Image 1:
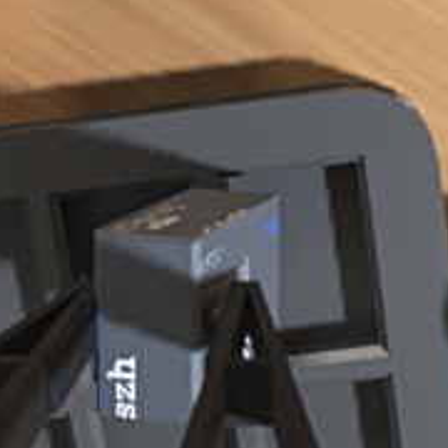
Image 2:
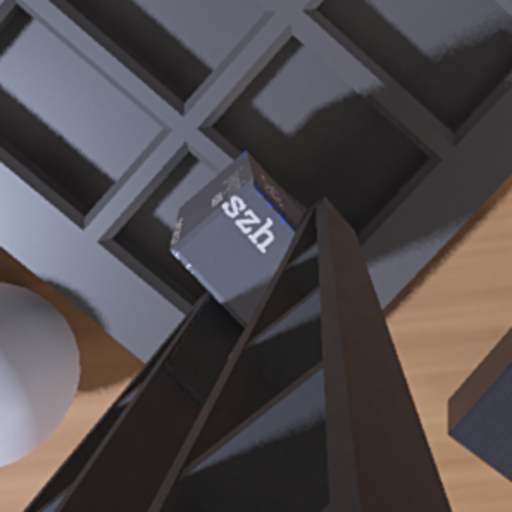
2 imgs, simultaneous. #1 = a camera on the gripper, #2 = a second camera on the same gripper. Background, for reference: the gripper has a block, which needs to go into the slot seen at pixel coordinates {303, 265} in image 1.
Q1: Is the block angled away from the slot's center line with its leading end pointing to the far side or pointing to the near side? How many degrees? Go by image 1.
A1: 0°
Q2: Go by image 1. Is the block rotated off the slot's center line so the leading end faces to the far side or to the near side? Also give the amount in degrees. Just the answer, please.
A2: 0°
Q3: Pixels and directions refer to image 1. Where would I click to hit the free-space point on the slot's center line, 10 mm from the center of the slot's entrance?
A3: [300, 284]
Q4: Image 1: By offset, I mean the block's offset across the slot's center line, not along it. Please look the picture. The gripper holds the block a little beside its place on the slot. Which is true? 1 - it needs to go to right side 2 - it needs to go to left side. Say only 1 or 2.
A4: 1
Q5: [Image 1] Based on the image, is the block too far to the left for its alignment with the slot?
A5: Yes
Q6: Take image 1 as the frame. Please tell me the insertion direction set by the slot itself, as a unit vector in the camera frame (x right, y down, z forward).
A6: [0.00, -0.19, 0.98]
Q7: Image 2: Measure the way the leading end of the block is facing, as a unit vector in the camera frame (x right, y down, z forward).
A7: [-0.22, -0.08, 0.97]
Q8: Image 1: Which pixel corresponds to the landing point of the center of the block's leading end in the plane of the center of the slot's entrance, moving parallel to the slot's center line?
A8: [239, 258]
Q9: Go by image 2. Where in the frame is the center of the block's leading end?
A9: [262, 232]
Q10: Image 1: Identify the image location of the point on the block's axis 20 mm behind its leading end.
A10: [190, 298]
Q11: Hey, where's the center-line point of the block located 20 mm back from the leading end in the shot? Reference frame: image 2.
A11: [267, 256]
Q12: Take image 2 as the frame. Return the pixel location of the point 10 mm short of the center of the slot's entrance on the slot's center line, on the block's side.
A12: [204, 275]
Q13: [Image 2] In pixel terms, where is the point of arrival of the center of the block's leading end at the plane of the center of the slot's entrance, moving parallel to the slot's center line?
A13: [266, 224]
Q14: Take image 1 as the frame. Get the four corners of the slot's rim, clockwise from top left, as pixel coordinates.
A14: [223, 180], [355, 163], [380, 348], [252, 364]
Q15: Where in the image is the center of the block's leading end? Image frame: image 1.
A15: [236, 266]
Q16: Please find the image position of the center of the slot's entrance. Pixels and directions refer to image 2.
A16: [217, 256]
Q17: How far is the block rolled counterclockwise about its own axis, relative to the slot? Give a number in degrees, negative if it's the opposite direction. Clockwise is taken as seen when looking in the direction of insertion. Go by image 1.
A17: -8
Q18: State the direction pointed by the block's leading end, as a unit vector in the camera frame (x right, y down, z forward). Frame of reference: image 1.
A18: [0.24, -0.13, 0.96]
